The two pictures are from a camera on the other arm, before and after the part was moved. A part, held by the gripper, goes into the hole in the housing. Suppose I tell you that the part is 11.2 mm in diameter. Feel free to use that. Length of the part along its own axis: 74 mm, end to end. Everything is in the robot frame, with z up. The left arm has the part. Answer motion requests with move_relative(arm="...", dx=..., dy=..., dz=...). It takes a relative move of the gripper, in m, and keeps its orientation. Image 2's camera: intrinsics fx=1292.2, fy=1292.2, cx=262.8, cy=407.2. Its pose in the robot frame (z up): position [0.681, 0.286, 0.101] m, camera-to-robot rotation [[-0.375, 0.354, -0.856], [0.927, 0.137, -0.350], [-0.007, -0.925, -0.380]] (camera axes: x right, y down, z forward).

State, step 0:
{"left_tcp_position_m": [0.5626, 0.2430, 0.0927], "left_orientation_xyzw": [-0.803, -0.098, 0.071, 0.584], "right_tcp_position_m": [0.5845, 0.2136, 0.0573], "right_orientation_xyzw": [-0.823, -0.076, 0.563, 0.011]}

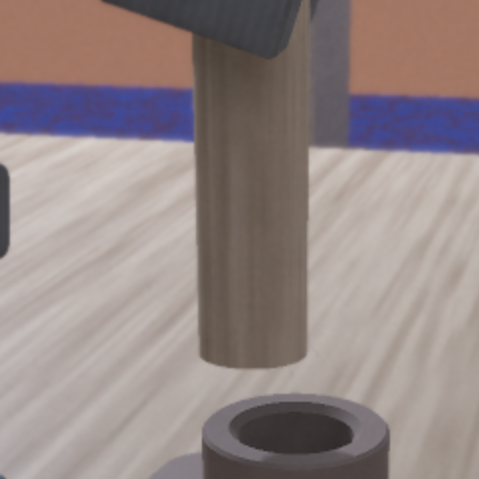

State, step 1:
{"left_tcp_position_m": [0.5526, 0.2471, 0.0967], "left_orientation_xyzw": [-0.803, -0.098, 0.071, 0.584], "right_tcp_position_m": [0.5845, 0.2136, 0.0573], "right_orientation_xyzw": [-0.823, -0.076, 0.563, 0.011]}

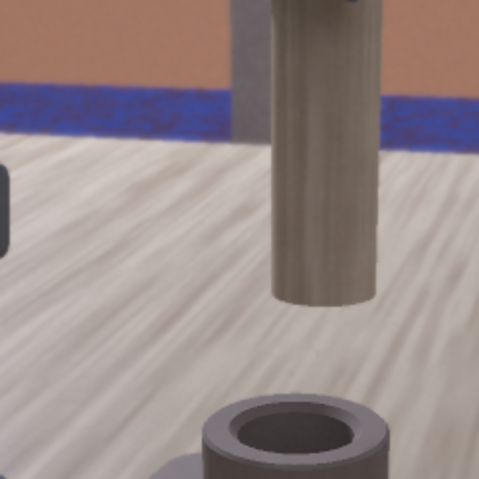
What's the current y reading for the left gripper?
0.2471 m
